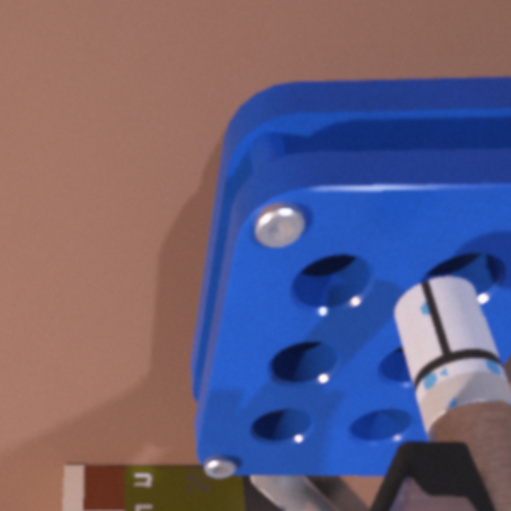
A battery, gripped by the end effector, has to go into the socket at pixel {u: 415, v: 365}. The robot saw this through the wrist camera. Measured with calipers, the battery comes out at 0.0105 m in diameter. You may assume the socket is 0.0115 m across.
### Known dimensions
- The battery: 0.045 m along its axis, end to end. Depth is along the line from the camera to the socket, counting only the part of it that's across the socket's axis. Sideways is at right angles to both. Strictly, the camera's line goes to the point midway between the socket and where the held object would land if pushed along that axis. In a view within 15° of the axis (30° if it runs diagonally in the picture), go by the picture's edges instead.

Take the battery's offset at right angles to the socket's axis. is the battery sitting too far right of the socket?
yes
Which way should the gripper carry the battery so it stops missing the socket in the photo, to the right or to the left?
It should carry it to the left.
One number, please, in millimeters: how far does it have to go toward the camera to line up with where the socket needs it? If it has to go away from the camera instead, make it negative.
-27.4 mm
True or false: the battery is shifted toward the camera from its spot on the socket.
True
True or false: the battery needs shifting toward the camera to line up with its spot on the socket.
False
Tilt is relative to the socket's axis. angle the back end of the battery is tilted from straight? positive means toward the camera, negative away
+2.0°
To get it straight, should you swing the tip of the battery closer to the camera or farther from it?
closer
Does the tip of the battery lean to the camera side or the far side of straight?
It leans to the far side, by 2.0°.
